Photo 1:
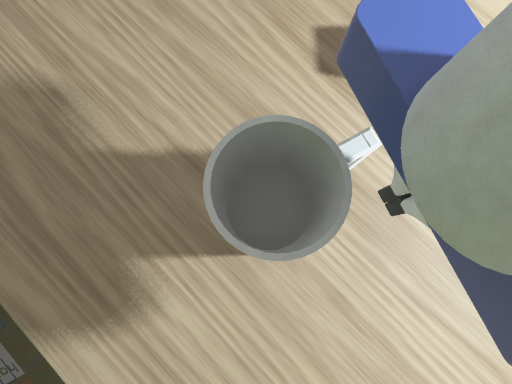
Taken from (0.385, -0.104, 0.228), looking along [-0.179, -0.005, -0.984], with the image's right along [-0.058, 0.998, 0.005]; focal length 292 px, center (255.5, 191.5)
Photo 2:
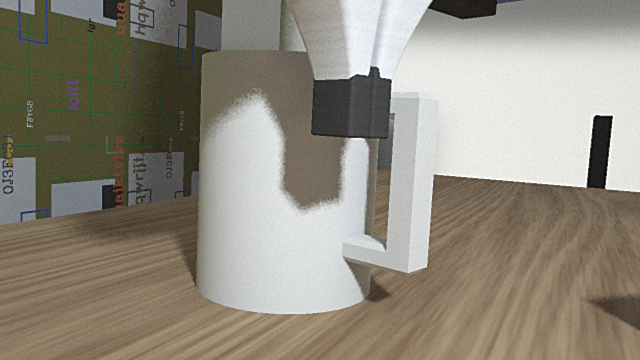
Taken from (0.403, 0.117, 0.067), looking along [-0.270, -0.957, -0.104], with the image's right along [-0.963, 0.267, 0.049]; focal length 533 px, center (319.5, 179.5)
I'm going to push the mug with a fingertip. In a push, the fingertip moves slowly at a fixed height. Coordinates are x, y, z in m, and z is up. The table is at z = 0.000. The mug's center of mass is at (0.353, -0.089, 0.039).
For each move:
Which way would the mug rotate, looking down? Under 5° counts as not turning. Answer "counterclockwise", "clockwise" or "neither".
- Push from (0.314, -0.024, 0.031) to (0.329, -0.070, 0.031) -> counterclockwise
